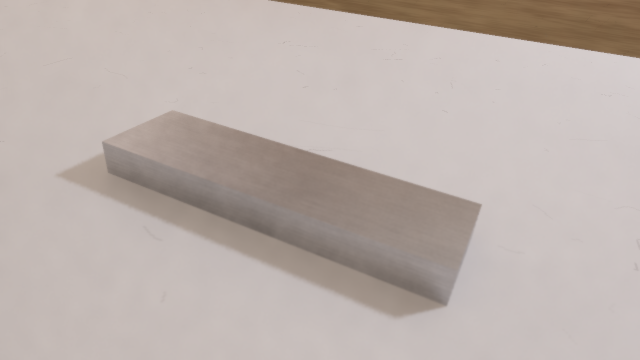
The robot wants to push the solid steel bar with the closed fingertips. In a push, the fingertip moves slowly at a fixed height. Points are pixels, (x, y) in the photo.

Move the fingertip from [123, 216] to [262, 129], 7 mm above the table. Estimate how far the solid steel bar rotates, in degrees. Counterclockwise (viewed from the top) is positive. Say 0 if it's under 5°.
-46
